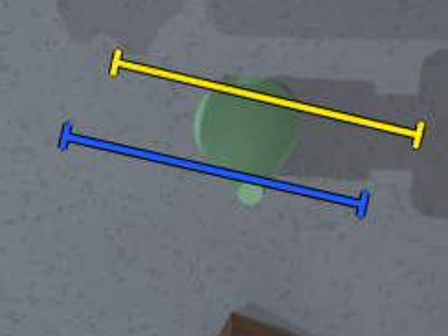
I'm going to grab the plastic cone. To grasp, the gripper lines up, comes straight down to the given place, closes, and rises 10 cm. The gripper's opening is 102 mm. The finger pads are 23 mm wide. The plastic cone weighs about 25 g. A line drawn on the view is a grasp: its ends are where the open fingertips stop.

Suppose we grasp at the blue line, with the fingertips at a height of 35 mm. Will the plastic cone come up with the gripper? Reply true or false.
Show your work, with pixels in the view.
Open fingertips: (65, 136) and (362, 204)
Way in: clear.
The fingers overlap it by 17 mm from their tips.
Width at the pads: 17 mm
Once gripped, the pads press on it about 15° from head-on.
Weight: about 25 g
Center of mass: (247, 143), 1 mm horizontally from the middle of where it's gripped
The pads can hold that.
Answer: true
